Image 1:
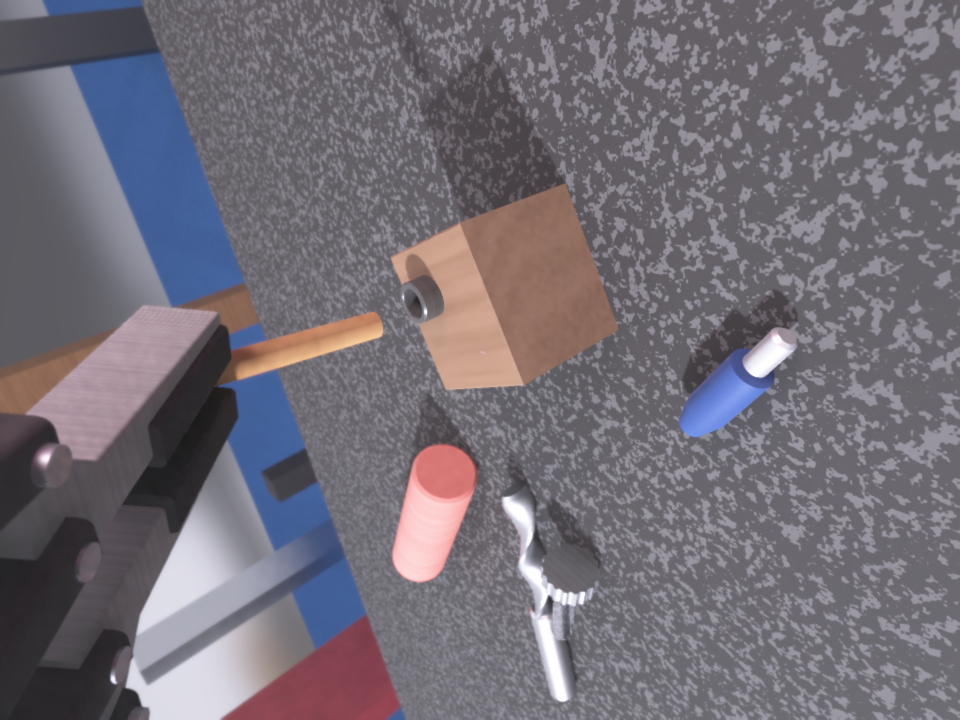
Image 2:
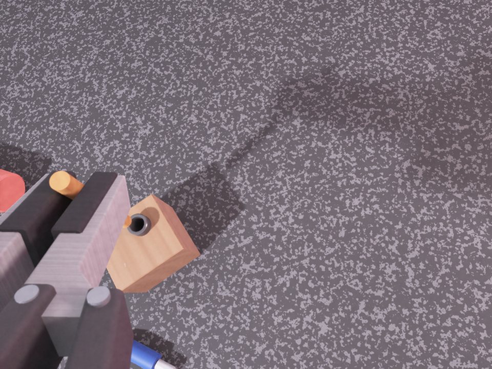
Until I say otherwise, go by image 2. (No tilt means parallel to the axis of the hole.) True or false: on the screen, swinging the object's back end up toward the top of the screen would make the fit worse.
True
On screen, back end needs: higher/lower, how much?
Lower, 4°
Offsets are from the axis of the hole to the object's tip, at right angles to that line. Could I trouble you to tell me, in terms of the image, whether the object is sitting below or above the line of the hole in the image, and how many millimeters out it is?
Below, 1.0 mm
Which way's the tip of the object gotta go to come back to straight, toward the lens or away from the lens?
Toward
